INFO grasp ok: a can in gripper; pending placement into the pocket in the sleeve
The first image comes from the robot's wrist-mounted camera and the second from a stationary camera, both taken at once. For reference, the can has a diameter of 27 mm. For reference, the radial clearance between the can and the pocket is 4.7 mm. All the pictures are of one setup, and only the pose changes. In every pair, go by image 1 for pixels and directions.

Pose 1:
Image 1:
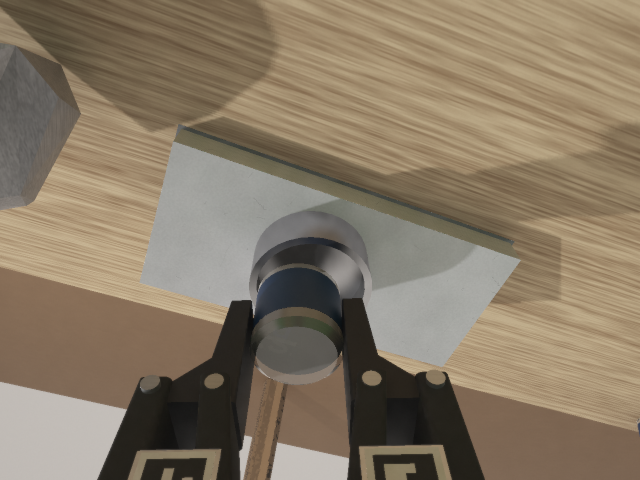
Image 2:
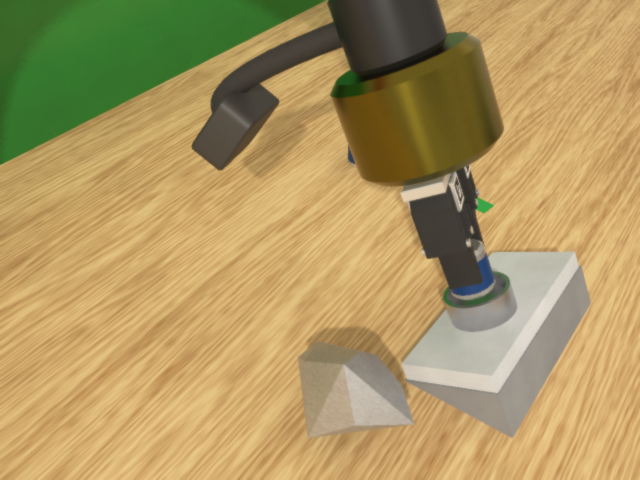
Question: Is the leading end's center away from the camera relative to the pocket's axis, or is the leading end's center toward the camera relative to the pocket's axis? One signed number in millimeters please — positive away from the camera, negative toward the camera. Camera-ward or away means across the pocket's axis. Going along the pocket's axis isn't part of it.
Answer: -0.2
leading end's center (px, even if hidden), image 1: (298, 293)
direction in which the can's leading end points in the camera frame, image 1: [-0.01, -0.53, 0.85]

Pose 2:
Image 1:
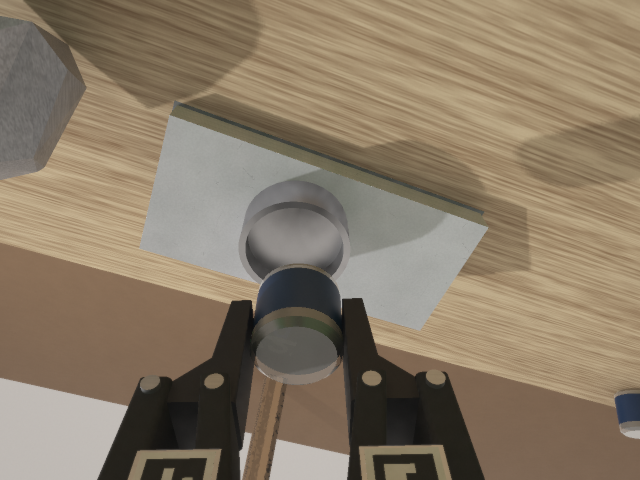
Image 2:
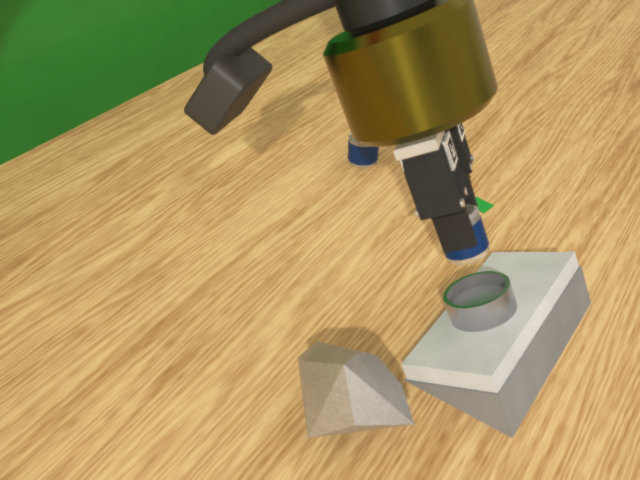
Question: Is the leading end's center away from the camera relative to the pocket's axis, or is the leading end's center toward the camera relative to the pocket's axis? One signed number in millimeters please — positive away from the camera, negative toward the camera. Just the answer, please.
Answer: 1.5
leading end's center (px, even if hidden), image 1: (299, 293)
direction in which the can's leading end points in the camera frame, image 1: [0.00, -0.53, 0.85]

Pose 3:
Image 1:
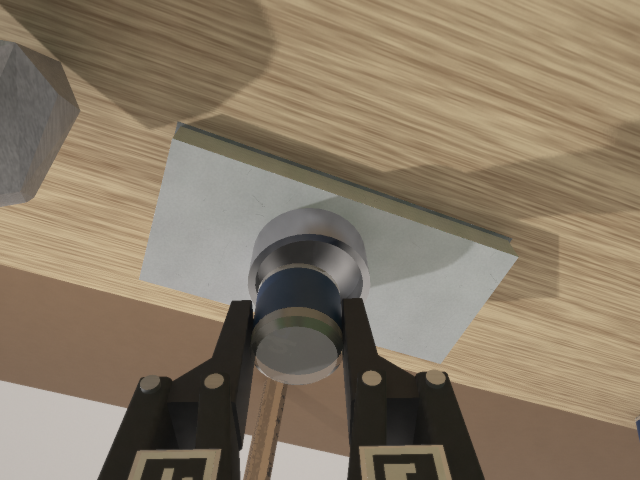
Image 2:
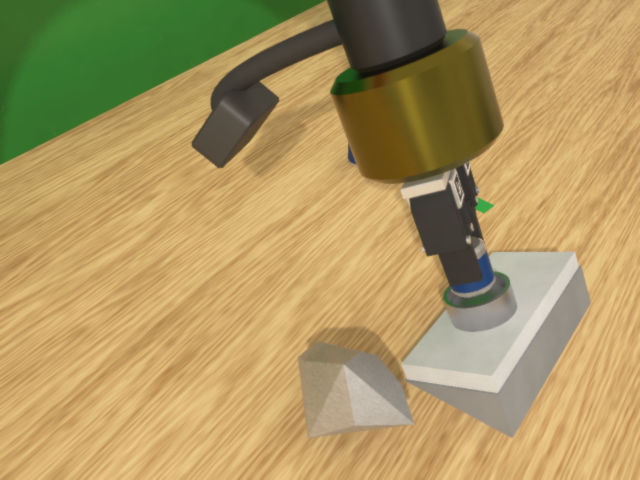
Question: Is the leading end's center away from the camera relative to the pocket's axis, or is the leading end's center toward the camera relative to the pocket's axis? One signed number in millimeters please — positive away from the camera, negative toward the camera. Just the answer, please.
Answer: 0.3
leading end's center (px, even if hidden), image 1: (299, 293)
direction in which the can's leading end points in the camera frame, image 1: [-0.01, -0.53, 0.85]

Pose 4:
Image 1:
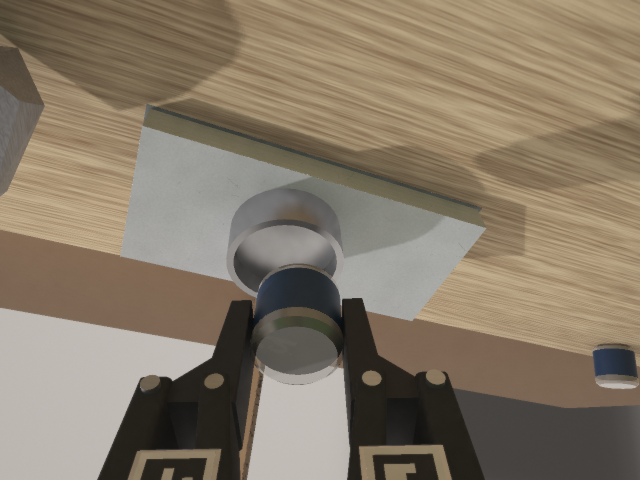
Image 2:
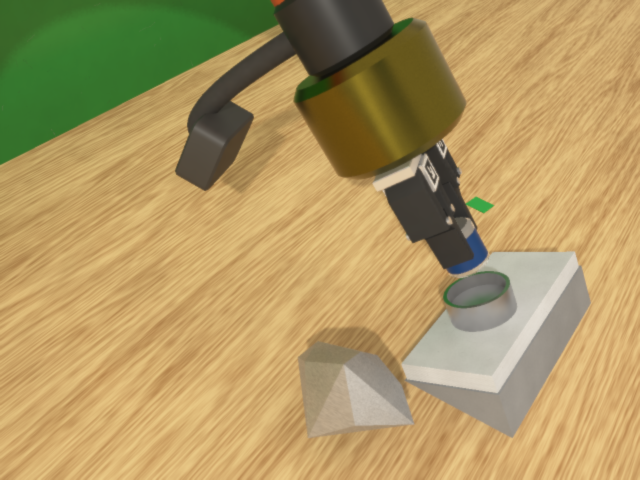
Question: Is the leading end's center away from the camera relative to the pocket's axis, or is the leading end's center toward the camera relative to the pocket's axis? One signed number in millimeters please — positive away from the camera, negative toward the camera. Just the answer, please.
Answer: -0.2
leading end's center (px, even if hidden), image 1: (298, 293)
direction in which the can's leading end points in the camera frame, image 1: [-0.01, -0.53, 0.85]

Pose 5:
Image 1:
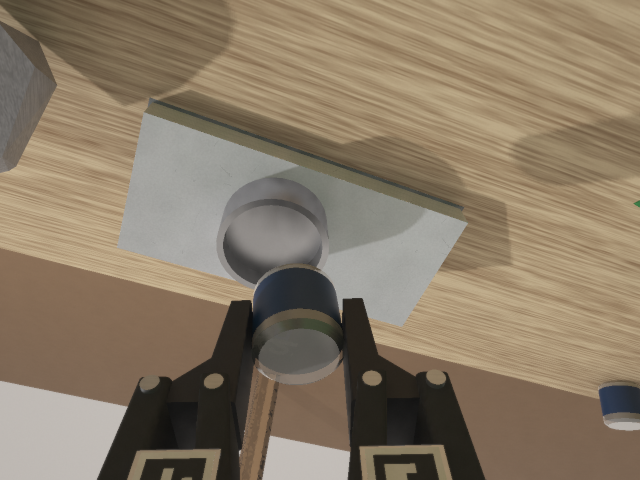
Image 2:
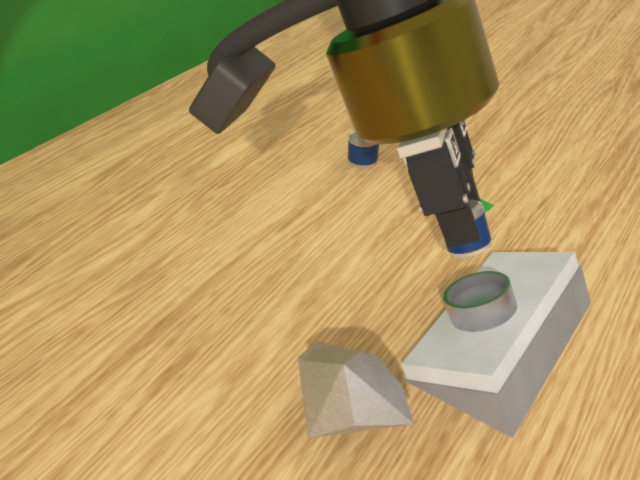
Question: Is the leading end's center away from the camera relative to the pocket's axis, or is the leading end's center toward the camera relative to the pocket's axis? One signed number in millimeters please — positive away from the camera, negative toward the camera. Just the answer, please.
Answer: 1.7
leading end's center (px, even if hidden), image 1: (294, 292)
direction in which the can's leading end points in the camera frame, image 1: [-0.09, -0.55, 0.83]

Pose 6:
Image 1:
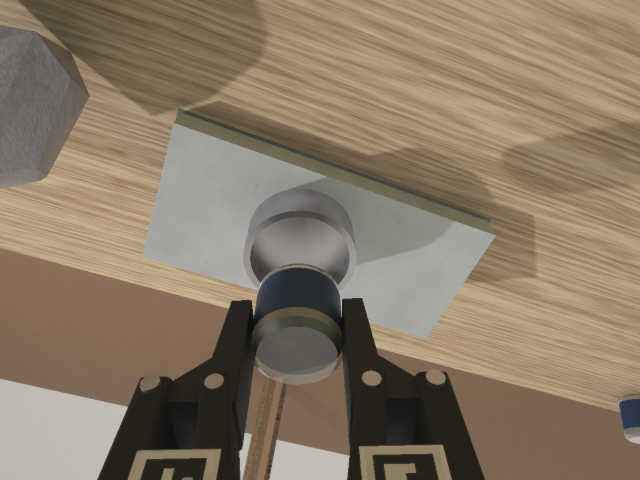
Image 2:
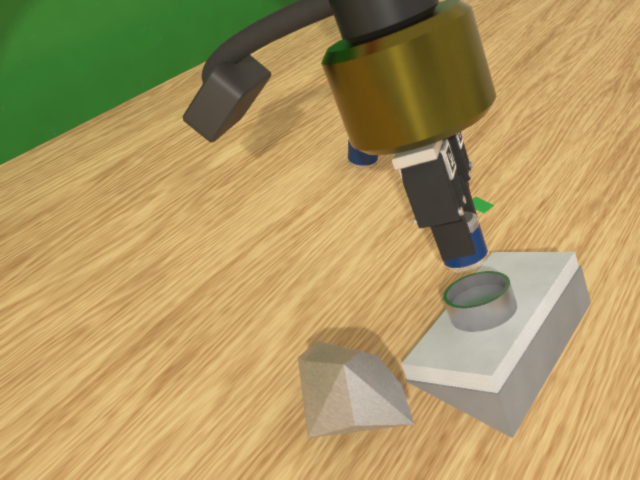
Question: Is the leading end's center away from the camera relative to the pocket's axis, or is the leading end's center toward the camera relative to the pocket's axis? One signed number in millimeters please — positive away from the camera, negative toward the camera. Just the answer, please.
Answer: 0.0
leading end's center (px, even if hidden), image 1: (298, 293)
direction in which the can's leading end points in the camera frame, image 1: [-0.01, -0.53, 0.85]
